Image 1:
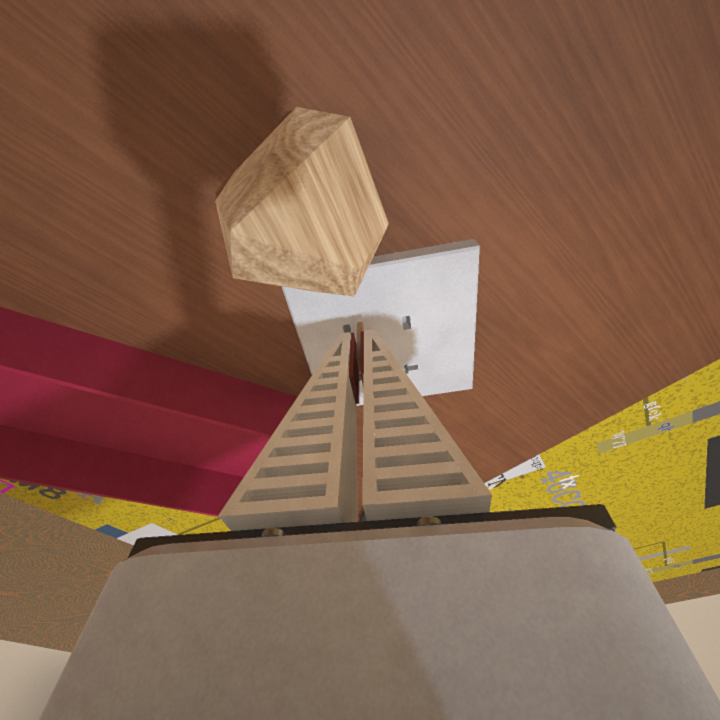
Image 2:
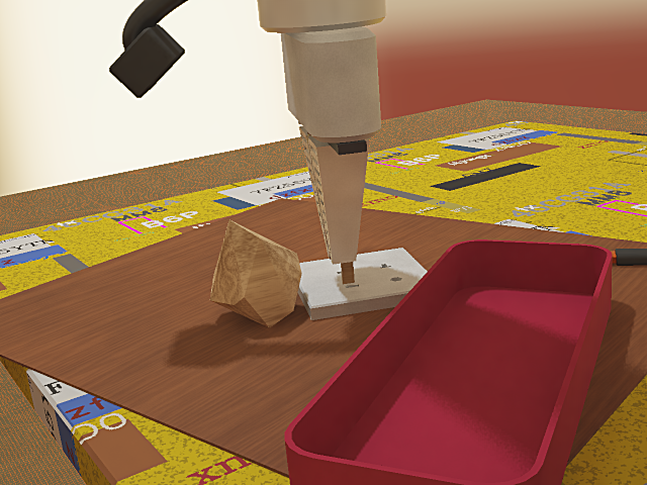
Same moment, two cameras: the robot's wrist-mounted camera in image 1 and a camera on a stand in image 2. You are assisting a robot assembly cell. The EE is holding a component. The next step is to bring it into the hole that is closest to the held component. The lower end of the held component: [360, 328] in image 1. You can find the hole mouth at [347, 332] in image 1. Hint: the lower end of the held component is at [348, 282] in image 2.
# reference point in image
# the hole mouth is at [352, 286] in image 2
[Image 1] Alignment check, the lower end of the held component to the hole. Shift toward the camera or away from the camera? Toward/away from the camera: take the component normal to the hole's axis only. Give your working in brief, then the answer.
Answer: Image 1: tip at [360, 328], hole at [347, 332]
Image 2: tip at [348, 282], hole at [352, 286]
Let g be the gap along the axis, d the offset away from image 1's camera, and s the offset to the right in image 1
s ≈ 6.2 mm
In image 1 it looks -1.6 mm out along the axis: 0.57 g + 0.82 d - 0.03 s = -1.6
In image 2 it looks 2.3 mm out along the axis: 0.94 g + 0.02 d + 0.35 s = 2.3
Solving: g = 0.2 mm, d = -1.8 mm
Answer: Away

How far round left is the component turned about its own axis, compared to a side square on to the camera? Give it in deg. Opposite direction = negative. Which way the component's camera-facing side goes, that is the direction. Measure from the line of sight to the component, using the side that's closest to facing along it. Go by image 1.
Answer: 8

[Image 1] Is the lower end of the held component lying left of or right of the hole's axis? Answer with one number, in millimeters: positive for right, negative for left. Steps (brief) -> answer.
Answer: Tip at [360, 328], hole at [347, 332]
Gap along the axis ≈ 0.2 mm
Pushed straight in, it lands at [360, 328]
Its miss has a component of 13.1 px right
Scale that way ≈ 2.13 px/mm
Offset = 13.1 / 2.13 = 6.2 mm
Answer: 6.2

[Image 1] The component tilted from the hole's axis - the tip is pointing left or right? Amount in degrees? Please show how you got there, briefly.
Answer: Tip at [360, 328]
10 mm back along its center line: [360, 341]
If it were straight, that would be at [361, 341]
The difference has a component of 0.9 px left
At about 2.24 px/mm, that's 0.9 / 2.24 = 0.4 mm
Its rear end leans asin(0.4 / 10) = 2° that way, so its tip points right
Answer: 2° right

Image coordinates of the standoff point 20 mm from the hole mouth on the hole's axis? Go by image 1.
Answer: [348, 359]

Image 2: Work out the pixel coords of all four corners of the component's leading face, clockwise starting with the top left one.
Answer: [342, 282], [353, 281], [354, 282], [343, 284]

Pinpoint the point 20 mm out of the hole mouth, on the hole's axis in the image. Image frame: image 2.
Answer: [349, 255]

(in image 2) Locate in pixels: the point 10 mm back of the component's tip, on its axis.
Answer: [347, 267]

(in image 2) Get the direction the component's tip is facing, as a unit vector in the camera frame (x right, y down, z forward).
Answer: [0.08, 0.94, 0.33]

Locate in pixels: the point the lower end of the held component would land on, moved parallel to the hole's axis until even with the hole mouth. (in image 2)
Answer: [348, 282]
